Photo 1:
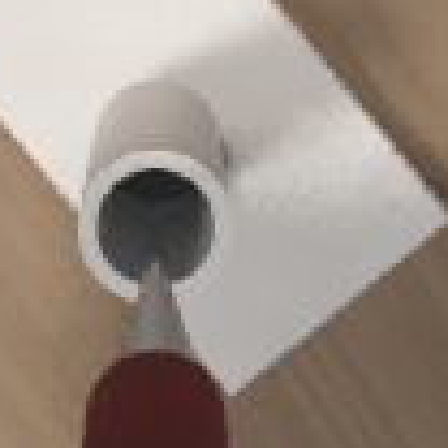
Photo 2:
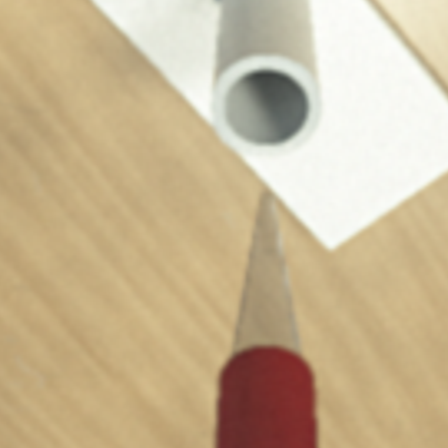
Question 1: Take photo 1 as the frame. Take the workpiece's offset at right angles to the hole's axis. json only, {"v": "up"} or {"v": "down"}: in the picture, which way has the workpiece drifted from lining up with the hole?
{"v": "up"}
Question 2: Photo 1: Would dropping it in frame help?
Yes
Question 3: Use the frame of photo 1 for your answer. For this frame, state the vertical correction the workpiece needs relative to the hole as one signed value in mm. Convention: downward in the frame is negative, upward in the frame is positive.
-1.7 mm
